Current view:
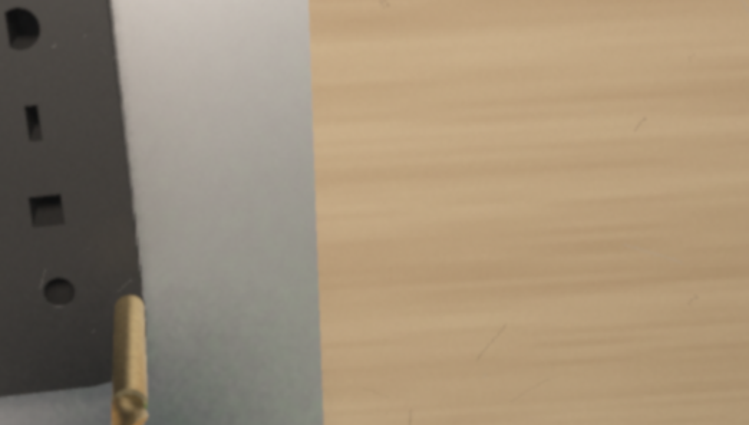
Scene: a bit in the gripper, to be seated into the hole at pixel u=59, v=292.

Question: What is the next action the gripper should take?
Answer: Move the bit 1.23 cm left and 0.09 cm farther from the camera. Then guide it straight in.
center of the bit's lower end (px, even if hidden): [129, 307]
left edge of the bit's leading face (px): [117, 306]
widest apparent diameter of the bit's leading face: 24 px
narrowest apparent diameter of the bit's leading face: 21 px
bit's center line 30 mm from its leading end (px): [129, 411]
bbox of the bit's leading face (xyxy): [117, 296, 141, 317]
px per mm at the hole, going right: 5.7

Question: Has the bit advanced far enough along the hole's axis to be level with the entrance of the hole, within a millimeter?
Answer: no
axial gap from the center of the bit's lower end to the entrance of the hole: 0.63 cm
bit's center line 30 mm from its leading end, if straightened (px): [133, 410]
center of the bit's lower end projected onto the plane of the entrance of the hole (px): [128, 290]
